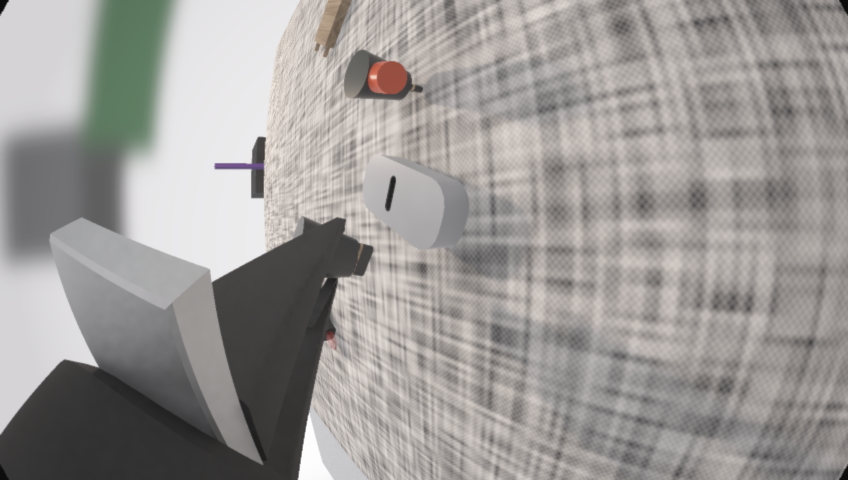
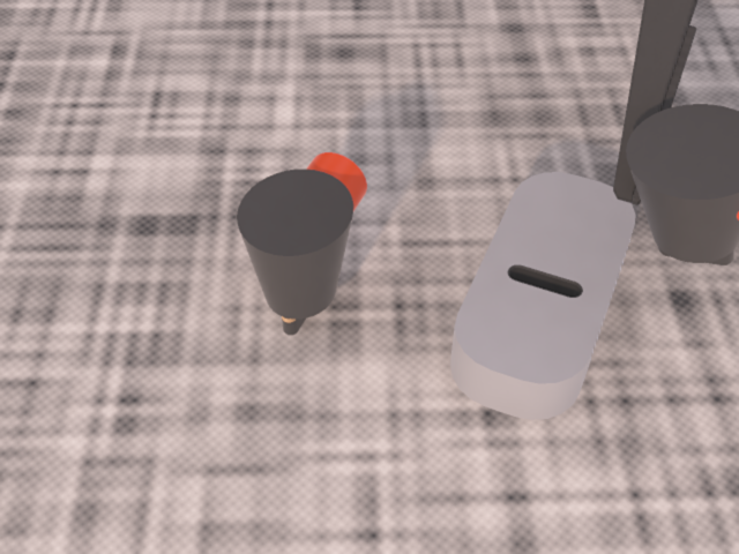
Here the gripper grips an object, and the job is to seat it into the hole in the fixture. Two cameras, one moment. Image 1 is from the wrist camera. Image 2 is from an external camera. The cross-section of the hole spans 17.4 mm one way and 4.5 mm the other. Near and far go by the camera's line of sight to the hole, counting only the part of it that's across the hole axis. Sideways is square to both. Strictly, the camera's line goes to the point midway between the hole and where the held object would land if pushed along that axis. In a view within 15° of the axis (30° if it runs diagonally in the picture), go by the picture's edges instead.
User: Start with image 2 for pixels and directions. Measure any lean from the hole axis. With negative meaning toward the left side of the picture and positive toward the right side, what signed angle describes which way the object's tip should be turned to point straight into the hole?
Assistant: -12°

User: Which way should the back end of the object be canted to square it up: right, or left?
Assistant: It should be canted right.

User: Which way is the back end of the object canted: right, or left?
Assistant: It's canted left.

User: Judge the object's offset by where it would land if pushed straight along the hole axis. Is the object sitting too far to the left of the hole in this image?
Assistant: No

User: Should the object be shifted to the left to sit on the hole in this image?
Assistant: Yes

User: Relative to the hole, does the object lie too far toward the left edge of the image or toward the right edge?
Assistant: It lies too far toward the right edge.

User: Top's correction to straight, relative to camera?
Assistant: 11° away from the camera.

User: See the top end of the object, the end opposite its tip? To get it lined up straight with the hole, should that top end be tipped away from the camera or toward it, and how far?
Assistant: Away from the camera, 11 degrees.

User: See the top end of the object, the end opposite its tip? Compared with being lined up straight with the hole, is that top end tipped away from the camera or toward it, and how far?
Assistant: Toward the camera, 11 degrees.
